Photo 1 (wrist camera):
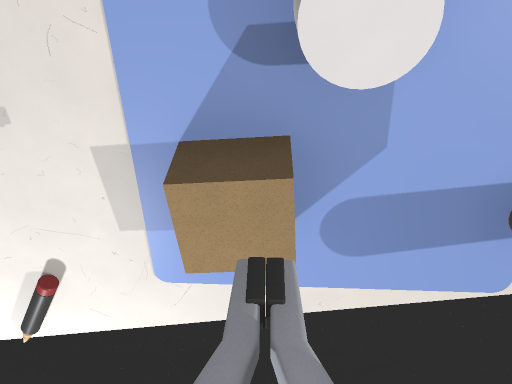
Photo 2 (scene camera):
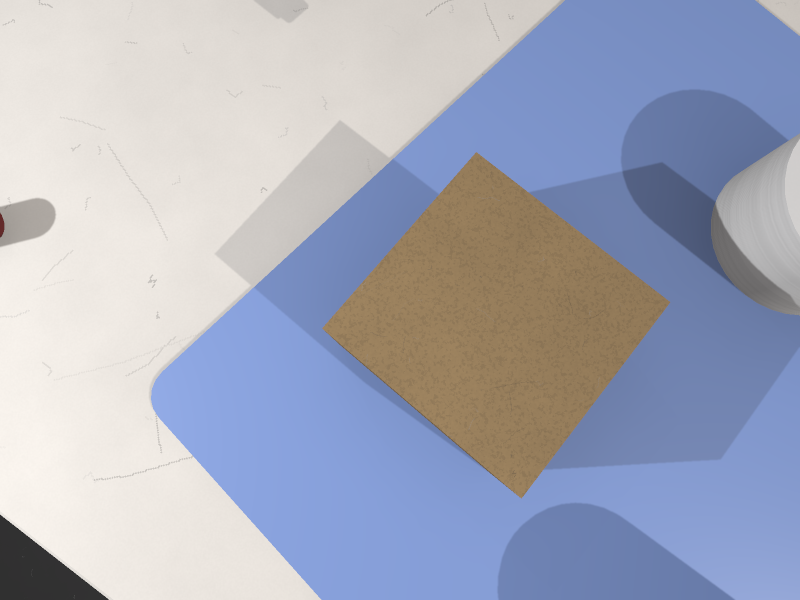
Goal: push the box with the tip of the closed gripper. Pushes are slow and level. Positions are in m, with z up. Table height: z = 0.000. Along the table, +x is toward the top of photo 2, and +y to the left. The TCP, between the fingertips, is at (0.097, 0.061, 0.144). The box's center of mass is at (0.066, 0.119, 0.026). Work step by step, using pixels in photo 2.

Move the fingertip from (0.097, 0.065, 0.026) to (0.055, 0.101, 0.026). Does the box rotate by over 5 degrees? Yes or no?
Center of mass: (483, 326)
Path: (633, 238) to (538, 357)
Looking along the push, its line passes 0.021 m left of the center of mass.
Pushing on the left turns it clockwise.
Answer: Yes
